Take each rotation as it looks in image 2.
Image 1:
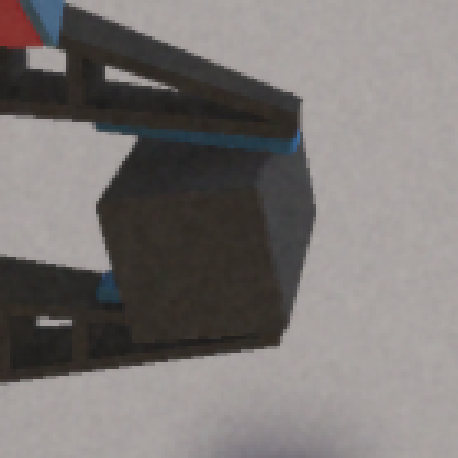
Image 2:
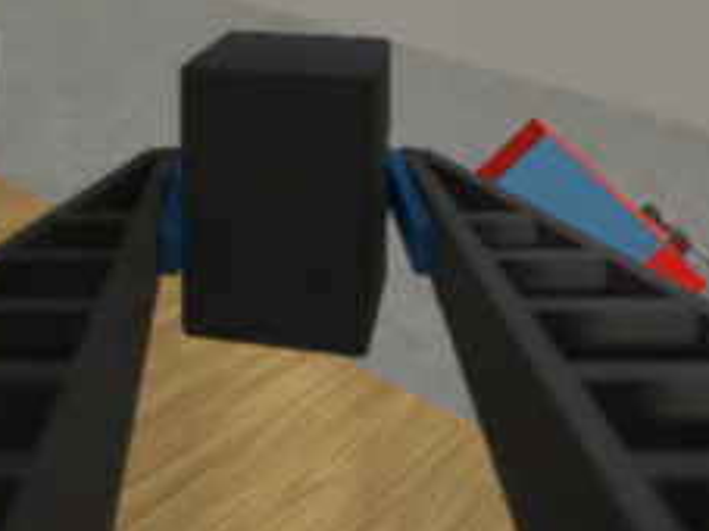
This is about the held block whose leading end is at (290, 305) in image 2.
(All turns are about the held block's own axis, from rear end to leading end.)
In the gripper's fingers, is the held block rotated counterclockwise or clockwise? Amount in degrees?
clockwise, 14°
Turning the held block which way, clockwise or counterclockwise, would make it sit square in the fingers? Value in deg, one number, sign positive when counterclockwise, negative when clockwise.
14
